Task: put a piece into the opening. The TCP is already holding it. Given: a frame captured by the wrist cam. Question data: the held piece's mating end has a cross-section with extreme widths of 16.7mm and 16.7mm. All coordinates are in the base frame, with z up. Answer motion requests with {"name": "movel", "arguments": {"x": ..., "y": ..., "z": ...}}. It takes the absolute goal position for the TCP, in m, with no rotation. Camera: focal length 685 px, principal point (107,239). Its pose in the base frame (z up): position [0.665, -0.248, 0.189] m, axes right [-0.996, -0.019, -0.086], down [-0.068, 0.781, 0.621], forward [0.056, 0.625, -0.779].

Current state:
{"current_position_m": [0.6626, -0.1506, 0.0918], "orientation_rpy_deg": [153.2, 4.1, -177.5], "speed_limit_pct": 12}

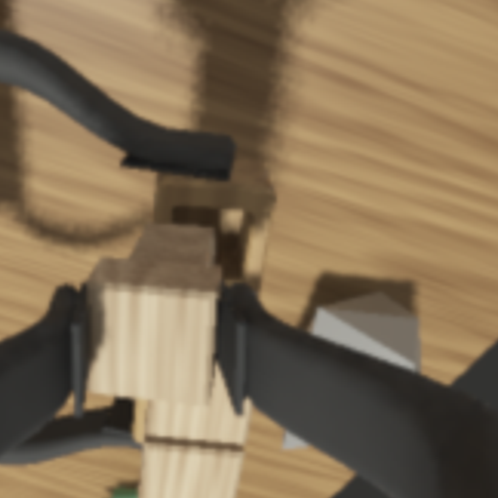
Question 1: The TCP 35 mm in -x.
{"name": "movel", "arguments": {"x": 0.6276, "y": -0.1506, "z": 0.0918}}

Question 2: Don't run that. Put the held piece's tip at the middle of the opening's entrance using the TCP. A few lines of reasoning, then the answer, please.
Now at [0.6626, -0.1506, 0.0918]
Move by [-0.0071, -0.0008, -0.0043]
x: 0.6626 - 0.0071 = 0.6555
y: -0.1506 - 0.0008 = -0.1514
z: 0.0918 - 0.0043 = 0.0875
So: {"name": "movel", "arguments": {"x": 0.6555, "y": -0.1514, "z": 0.0875}}
